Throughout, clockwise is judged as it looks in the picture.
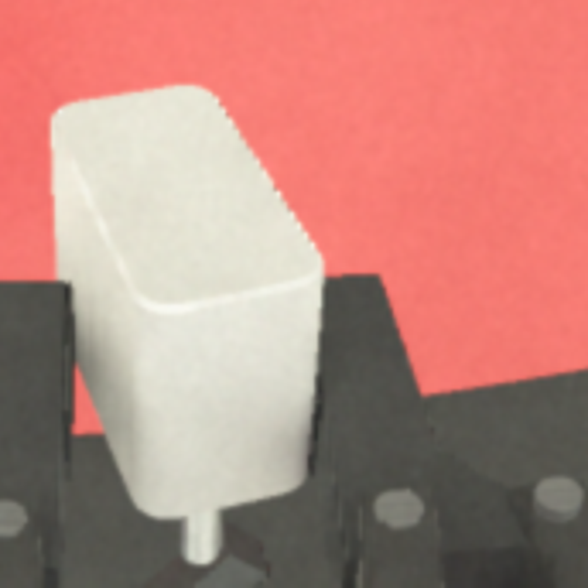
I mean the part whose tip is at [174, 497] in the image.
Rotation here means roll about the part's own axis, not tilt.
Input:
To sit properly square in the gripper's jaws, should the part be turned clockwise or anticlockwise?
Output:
clockwise
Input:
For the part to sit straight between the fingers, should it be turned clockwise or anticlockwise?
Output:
clockwise
